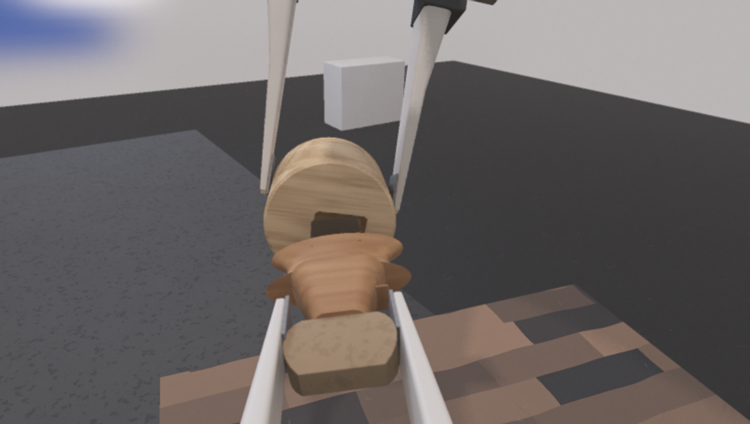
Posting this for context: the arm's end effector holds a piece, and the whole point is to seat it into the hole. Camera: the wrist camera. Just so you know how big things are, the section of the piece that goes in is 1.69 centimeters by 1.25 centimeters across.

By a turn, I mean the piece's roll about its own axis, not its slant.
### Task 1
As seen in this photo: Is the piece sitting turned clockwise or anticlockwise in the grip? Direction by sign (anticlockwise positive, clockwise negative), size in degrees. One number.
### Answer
4
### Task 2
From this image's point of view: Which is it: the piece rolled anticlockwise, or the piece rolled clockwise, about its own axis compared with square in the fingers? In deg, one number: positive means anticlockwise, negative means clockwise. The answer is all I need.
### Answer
4
